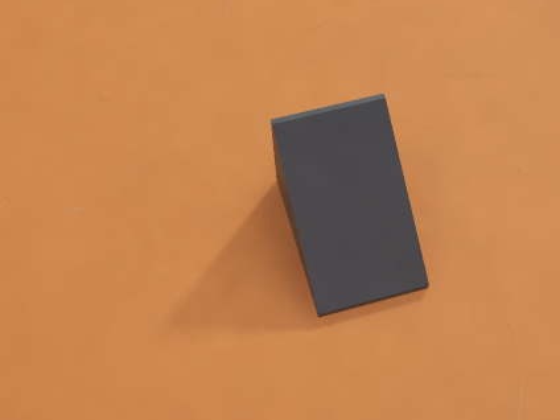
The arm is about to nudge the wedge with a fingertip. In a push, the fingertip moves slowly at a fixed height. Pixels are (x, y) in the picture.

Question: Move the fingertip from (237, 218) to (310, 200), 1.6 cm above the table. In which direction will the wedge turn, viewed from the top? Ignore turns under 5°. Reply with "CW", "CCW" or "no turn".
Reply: no turn
